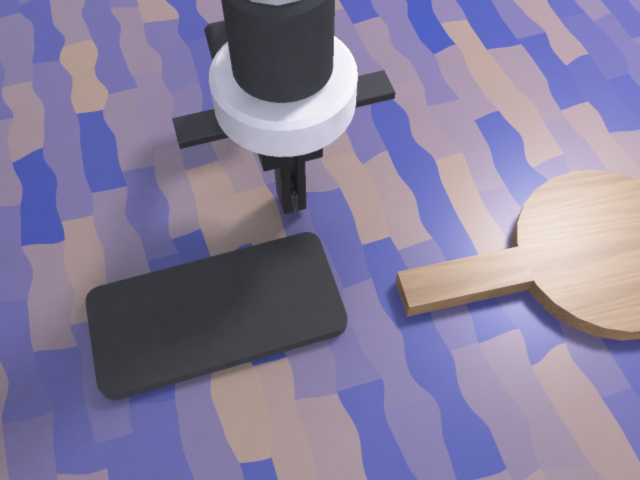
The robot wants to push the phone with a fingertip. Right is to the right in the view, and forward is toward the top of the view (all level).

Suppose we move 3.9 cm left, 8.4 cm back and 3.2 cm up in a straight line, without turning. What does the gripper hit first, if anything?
Nothing
